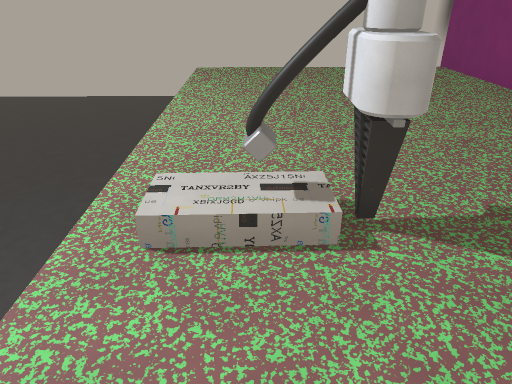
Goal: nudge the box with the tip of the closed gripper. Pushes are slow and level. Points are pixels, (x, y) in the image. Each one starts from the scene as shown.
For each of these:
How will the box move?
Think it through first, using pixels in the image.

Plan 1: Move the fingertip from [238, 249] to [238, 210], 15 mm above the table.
Center of mass: [240, 206]
Looking along the push, its line passes 1 mm left of the center of mass.
That leaves almost no lever to turn it.
Answer: It slides along with almost no turn.

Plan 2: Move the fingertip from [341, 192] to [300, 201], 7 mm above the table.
Center of mass: [240, 206]
The line of the push goes through the center of mass.
That leaves almost no lever to turn it.
Answer: It slides along with almost no turn.
